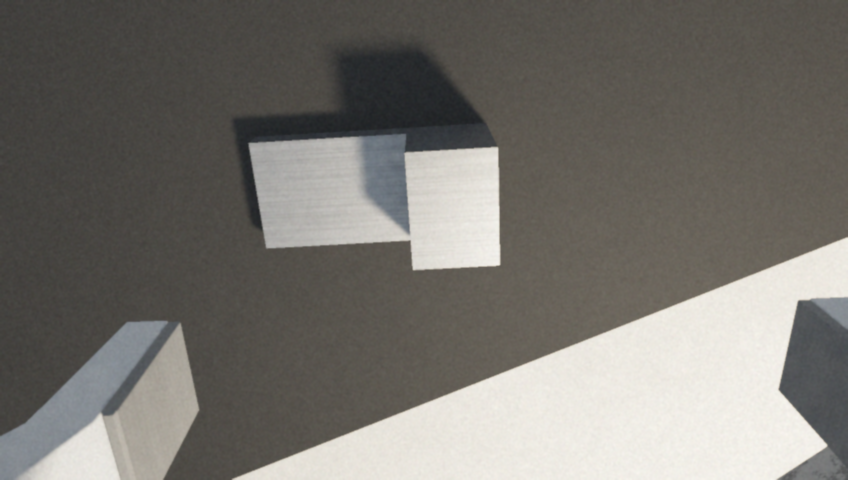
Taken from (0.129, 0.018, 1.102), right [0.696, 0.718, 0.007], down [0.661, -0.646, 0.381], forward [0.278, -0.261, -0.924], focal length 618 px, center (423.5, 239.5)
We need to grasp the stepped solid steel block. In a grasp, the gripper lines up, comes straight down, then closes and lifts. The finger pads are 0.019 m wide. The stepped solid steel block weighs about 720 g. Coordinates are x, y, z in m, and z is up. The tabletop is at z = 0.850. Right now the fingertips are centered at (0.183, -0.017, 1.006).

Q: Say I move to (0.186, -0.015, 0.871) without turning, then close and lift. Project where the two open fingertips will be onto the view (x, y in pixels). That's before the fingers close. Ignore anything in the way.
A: (319, 168) and (602, 157)

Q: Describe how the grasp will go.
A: It's held firmly, and lifts cleanly.

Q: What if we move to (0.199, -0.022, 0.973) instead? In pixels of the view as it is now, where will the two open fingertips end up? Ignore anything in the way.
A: (277, 340) and (729, 324)

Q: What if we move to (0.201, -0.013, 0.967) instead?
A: (309, 310) and (749, 295)
